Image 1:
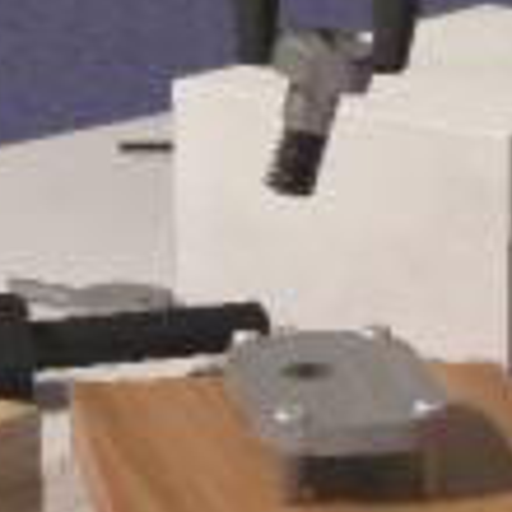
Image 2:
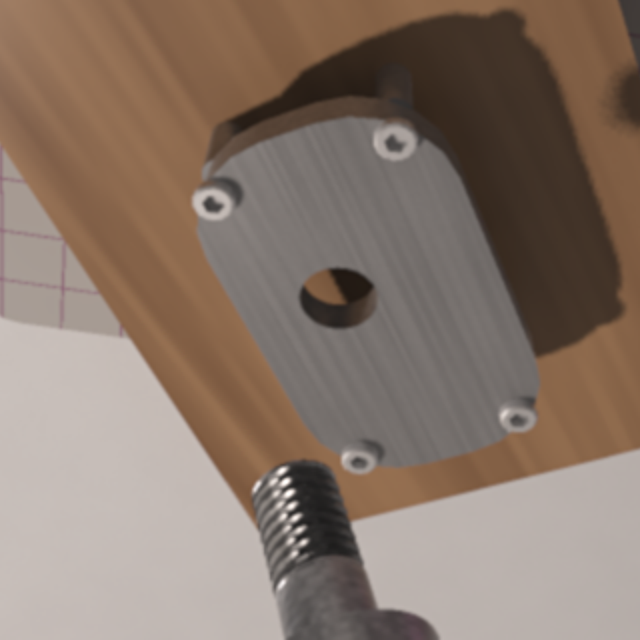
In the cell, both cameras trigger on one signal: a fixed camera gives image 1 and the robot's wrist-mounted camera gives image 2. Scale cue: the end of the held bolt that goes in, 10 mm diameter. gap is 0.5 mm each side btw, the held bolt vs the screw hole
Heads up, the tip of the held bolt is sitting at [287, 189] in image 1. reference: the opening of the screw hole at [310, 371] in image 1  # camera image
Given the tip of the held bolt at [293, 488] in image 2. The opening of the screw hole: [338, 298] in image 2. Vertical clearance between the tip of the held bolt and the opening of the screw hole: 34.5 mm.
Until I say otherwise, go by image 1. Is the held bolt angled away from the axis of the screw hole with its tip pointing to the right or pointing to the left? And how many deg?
Left, 15°
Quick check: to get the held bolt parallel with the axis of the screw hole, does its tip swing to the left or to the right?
Right
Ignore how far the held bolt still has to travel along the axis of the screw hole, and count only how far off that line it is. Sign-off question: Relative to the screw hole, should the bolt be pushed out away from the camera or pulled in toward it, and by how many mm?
In toward the camera, 2 mm
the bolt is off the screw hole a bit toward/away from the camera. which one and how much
away, 2 mm
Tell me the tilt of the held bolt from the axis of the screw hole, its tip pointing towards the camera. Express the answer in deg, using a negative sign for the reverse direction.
-5
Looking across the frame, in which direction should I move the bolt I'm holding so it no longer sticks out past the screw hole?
To the right.
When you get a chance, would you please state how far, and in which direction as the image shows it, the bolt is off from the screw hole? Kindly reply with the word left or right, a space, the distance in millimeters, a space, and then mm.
left 4 mm
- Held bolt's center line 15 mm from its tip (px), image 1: [308, 113]
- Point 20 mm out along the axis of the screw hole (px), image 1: [309, 267]
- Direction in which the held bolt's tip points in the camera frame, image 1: [-0.26, 0.89, 0.38]
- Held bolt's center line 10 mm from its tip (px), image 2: [314, 563]
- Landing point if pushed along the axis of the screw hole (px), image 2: [308, 292]
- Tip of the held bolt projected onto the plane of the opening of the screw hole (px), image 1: [289, 368]
